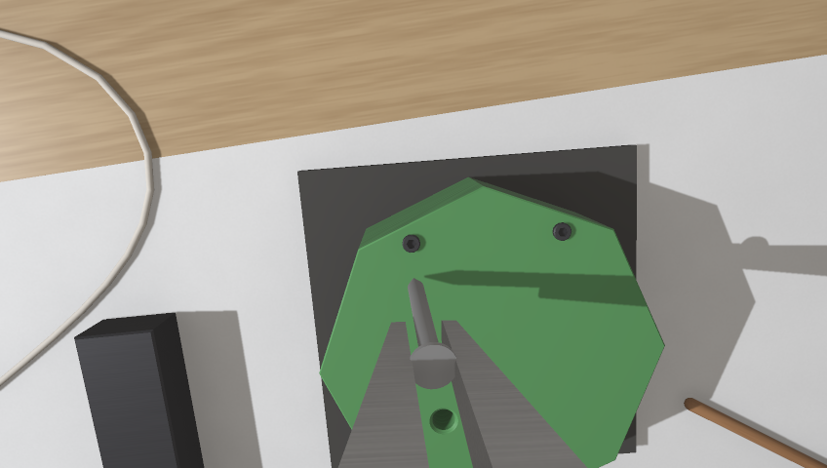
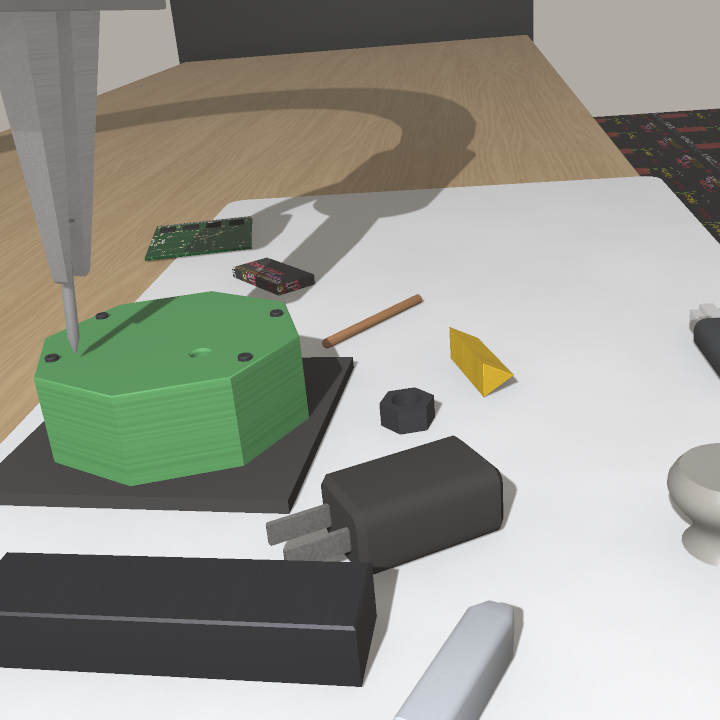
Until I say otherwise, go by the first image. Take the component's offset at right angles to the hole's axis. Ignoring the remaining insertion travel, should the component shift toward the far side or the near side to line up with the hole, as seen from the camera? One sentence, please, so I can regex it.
It should shift toward the far side.
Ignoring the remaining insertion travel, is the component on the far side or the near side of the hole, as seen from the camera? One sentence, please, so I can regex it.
It is on the near side.
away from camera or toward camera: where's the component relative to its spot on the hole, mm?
toward camera, 39.6 mm
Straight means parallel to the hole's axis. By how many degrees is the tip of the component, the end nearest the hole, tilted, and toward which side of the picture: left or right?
3° to the left
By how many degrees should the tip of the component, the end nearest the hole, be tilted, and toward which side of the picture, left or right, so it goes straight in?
3° to the right
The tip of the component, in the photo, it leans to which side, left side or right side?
left
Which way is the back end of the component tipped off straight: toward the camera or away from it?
The back end is tipped away from the camera.
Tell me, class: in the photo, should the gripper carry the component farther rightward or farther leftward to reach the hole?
It should carry it farther rightward.
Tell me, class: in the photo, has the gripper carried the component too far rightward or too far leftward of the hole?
It has carried it too far leftward.
